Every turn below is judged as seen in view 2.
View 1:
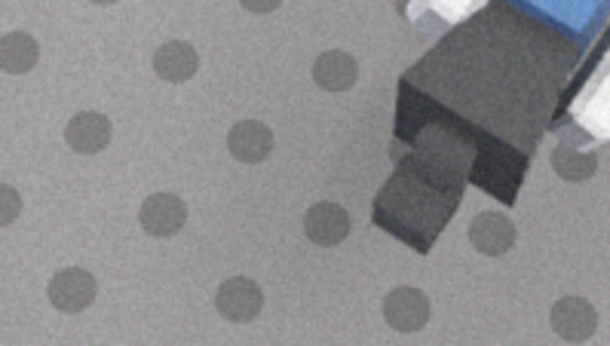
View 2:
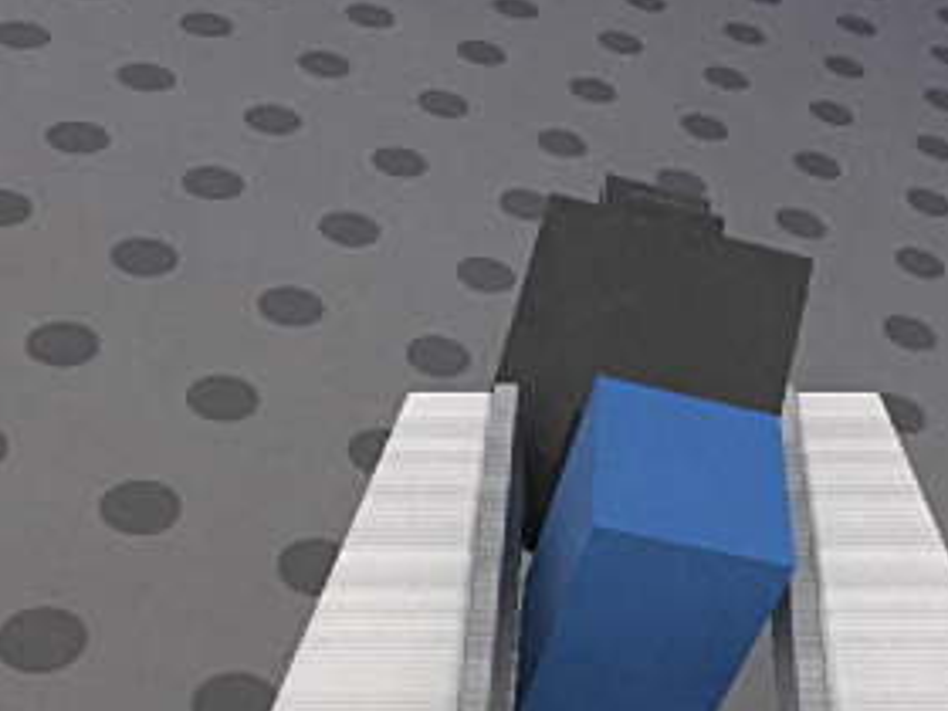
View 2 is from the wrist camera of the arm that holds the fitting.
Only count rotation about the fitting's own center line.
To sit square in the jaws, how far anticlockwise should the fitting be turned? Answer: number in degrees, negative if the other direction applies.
+17
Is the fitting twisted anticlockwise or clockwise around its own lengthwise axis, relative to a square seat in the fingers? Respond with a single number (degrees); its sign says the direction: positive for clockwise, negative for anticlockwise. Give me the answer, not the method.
+17
